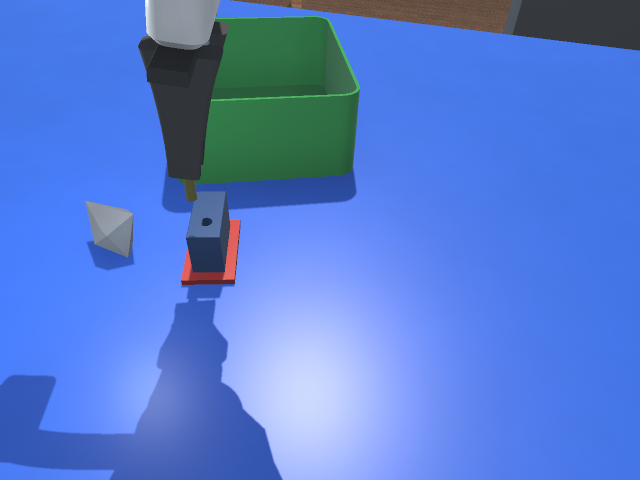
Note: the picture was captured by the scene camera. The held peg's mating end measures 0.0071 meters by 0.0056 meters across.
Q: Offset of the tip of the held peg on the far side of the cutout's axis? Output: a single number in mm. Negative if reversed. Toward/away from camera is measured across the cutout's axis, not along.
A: -3.2
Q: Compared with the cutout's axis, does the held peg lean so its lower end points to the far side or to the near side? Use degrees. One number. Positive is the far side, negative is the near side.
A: -0.3
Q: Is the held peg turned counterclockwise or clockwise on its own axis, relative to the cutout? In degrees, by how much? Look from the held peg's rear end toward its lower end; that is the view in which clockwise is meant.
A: Can't tell exactly from this view: somewhere between 25.0 degrees clockwise and 7.0 degrees counterclockwise. I'd look again from closer, or from another side.
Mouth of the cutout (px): [205, 221]
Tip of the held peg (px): [191, 198]
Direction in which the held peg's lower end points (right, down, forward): [-0.04, 0.74, 0.67]
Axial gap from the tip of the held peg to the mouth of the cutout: 21.9 mm
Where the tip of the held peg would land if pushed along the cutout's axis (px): [196, 226]
